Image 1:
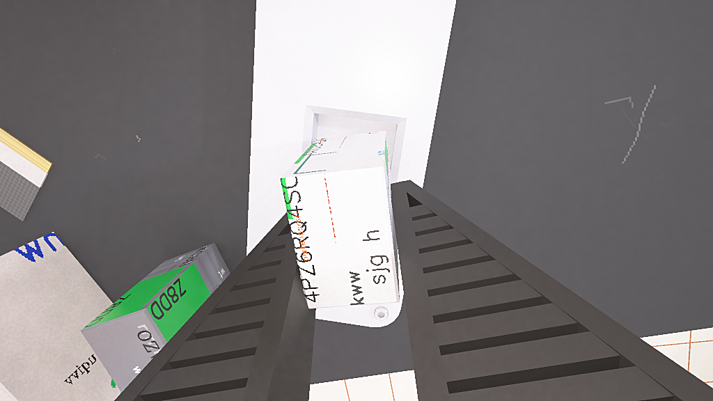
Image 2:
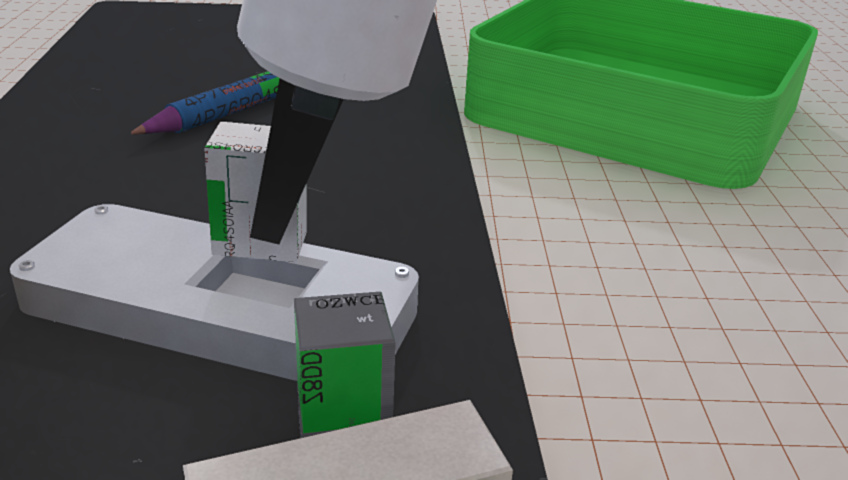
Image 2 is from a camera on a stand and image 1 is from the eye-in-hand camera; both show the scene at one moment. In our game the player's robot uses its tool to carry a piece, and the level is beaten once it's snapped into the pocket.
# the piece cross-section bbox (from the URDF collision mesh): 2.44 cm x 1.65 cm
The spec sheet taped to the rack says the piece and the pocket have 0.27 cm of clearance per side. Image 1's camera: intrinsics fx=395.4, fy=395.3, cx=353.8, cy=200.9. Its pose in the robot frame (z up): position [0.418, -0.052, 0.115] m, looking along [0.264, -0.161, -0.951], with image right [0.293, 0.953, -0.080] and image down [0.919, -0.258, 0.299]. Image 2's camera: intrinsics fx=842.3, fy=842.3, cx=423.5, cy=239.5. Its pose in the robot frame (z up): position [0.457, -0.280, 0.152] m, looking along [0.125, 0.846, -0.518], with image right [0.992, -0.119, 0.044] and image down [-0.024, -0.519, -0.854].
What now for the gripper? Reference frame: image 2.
Roll the piece 14.6° clockwise, as seen from its rear end. Move the piece 2.9 mm towards the camera. Then slide it straight in.
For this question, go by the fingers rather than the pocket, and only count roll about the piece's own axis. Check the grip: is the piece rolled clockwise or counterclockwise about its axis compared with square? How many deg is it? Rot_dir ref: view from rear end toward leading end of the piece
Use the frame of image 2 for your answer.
Clockwise, 6.6°
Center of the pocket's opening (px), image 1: (348, 175)
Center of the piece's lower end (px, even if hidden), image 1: (357, 183)
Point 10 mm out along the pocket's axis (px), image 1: (344, 185)
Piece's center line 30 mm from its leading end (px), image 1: (345, 233)
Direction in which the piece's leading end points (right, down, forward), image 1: [0.08, -0.33, 0.94]
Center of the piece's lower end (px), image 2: (260, 244)
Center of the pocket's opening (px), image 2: (258, 272)
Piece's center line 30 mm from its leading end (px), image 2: (257, 152)
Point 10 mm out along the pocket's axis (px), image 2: (256, 243)
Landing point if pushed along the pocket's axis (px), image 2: (261, 266)
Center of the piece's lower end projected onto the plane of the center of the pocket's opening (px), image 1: (360, 176)
